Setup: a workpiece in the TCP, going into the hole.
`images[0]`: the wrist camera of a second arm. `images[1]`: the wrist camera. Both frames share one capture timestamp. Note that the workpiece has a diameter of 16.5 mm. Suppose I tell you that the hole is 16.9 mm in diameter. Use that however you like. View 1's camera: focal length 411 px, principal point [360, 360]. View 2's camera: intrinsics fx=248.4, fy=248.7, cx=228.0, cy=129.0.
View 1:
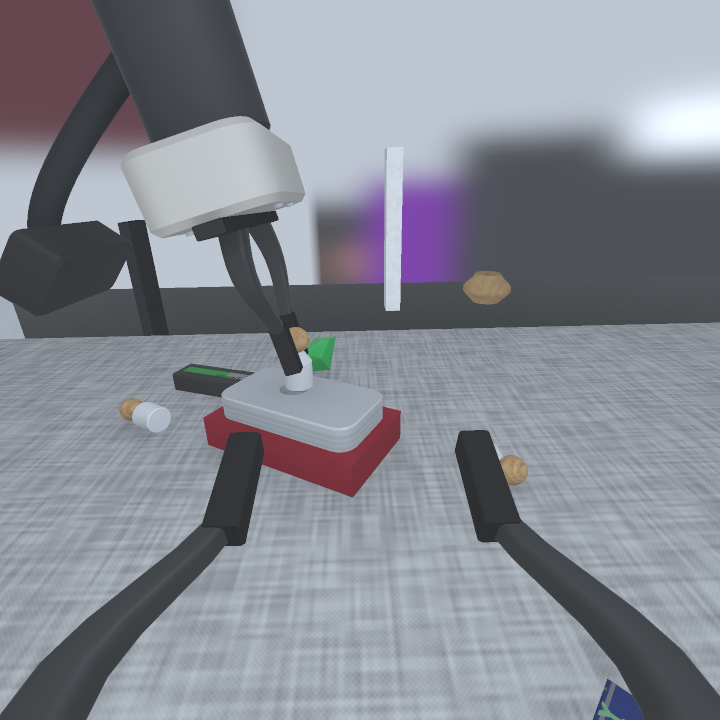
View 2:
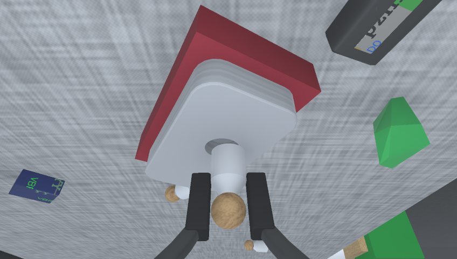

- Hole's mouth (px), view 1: [294, 388]
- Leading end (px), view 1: [299, 385]
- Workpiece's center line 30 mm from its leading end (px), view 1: [295, 337]
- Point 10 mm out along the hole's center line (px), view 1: [292, 373]
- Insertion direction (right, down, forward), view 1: [0.02, 0.92, 0.39]
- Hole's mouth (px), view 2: [222, 148]
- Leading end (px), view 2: [228, 152]
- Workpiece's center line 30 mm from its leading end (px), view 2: [228, 213]
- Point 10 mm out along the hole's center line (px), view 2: [221, 166]
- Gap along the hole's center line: 0.2 mm
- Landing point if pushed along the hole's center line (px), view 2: [228, 151]
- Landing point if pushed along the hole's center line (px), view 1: [299, 386]
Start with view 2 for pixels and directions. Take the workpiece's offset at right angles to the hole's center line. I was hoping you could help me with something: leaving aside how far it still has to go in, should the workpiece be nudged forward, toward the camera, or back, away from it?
forward
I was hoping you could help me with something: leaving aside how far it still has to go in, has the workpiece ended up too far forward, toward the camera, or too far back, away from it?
back
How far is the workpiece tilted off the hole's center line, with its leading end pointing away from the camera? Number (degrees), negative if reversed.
0
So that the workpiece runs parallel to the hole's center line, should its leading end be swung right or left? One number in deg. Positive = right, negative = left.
1
